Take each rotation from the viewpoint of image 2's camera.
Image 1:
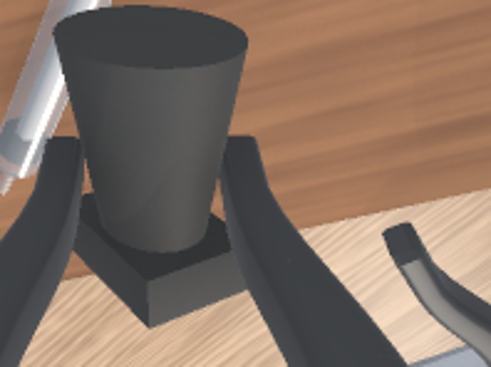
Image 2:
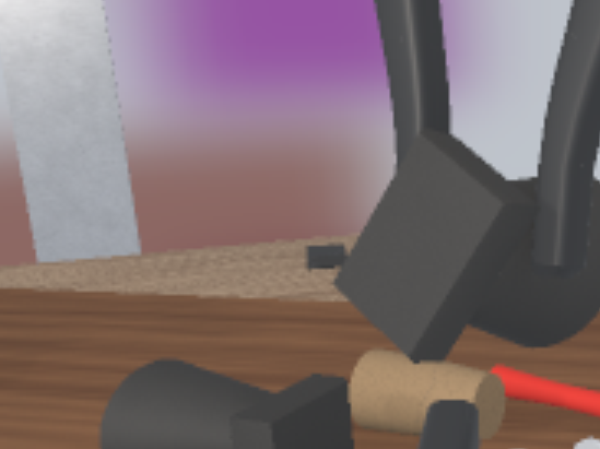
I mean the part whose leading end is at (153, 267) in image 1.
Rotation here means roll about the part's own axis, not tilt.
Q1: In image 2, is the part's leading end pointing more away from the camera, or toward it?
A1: Toward
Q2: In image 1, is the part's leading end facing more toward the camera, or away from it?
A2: Away
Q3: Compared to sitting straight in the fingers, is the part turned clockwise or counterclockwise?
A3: Clockwise
